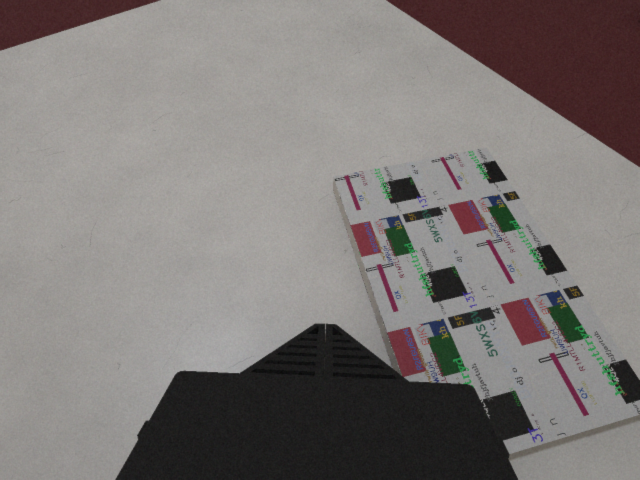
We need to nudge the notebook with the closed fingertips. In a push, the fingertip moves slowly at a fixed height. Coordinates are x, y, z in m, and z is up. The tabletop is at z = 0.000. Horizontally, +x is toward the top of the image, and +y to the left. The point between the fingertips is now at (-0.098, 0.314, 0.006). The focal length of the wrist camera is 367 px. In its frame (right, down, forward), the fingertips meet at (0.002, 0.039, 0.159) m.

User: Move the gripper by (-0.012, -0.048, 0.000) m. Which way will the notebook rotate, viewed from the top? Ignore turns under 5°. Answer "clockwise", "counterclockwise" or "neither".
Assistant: counterclockwise

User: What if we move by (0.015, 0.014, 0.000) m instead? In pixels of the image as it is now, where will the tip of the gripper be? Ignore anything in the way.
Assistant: (293, 298)
